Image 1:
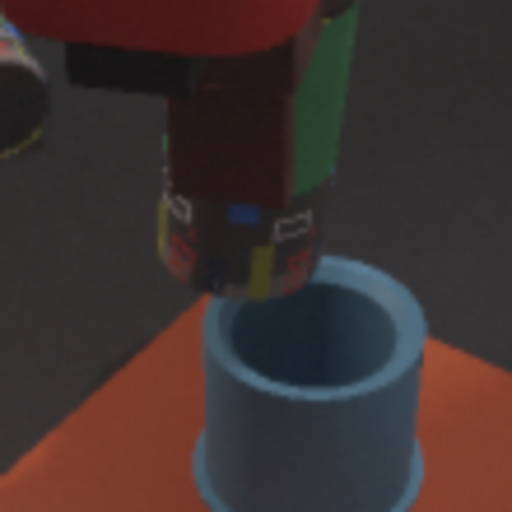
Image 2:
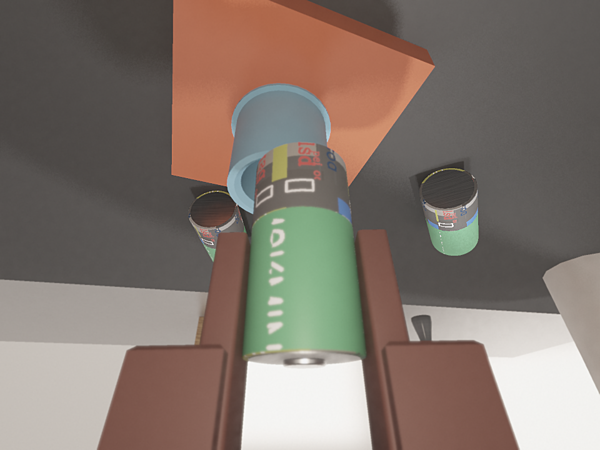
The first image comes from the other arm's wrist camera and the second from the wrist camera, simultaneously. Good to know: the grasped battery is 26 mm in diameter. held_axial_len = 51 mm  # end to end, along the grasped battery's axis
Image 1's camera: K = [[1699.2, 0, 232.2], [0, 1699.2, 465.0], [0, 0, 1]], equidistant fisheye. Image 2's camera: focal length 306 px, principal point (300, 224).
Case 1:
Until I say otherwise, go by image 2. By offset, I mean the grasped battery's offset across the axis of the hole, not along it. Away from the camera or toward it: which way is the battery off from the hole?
toward
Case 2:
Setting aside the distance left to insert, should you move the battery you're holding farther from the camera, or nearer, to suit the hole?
Farther
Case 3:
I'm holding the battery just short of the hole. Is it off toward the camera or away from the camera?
It's off toward the camera.
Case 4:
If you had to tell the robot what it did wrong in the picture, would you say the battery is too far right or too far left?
I'd say it's too far right.
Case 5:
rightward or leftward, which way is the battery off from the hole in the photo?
rightward
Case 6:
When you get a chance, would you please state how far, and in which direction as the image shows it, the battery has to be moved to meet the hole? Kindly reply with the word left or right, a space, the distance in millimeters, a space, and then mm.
left 6.9 mm
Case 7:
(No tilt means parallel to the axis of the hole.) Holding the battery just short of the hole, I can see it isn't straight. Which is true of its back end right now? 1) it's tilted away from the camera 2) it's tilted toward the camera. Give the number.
1
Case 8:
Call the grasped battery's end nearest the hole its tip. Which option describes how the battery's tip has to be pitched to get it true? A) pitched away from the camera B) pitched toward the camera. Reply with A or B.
A
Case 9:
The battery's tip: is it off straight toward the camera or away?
Toward, by 4.8°.
